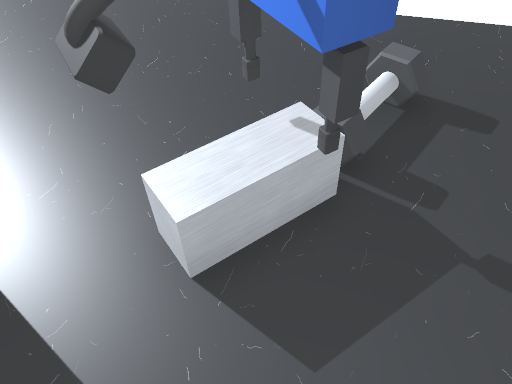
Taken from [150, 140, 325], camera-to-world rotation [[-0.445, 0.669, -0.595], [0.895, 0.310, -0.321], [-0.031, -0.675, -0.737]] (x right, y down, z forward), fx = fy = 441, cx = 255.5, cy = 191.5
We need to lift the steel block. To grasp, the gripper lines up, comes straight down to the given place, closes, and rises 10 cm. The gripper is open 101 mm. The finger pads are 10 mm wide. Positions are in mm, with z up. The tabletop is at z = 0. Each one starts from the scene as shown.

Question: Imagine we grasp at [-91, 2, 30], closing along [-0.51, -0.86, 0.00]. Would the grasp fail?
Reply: Yes.

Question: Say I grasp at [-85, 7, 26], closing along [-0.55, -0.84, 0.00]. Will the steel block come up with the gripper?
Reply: No.
